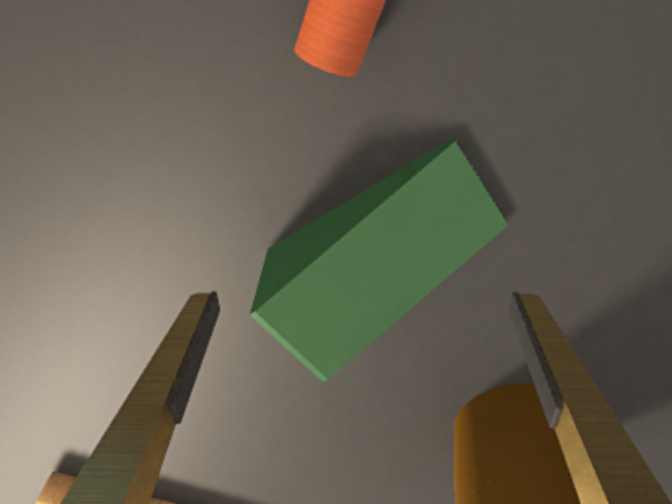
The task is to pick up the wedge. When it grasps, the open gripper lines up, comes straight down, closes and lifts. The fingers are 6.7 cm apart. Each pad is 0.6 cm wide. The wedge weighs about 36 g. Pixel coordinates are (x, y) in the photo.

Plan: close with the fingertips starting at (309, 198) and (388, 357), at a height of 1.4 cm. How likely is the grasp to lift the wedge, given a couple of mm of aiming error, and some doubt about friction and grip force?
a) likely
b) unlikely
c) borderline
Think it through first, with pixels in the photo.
Way in: clear.
The fingers overlap it by 1.1 cm from their tips.
Width at the pads: 3.5 cm
Once gripped, the pads press on it about 15° from head-on.
Weight: about 36 g
Center of mass: (359, 268), 0.3 cm horizontally from the middle of where it's gripped
The pads can hold that.
Answer: a
